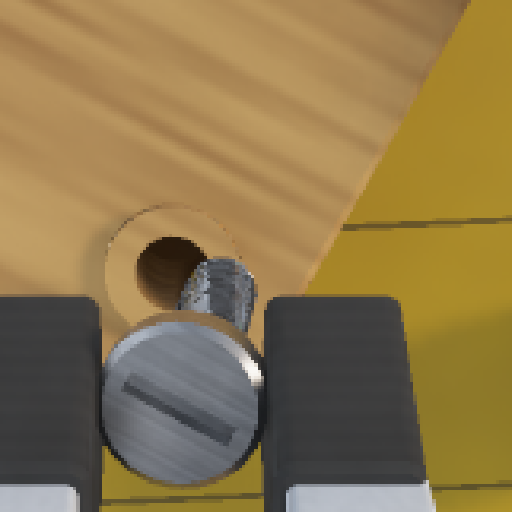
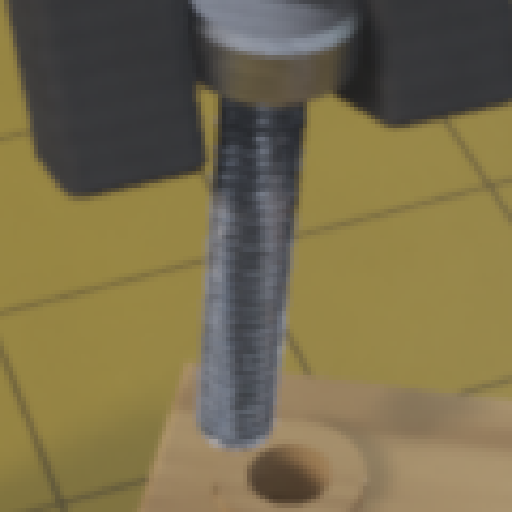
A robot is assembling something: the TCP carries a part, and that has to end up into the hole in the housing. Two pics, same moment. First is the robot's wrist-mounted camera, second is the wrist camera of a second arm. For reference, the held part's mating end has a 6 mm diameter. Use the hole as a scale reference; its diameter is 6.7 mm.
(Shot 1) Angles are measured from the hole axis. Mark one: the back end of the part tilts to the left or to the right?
left
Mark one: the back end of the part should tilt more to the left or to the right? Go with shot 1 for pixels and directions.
right
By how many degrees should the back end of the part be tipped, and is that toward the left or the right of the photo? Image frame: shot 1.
6°, toward the right.
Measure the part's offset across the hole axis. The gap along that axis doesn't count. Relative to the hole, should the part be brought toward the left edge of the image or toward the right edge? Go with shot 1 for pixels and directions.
It should be brought toward the left edge.
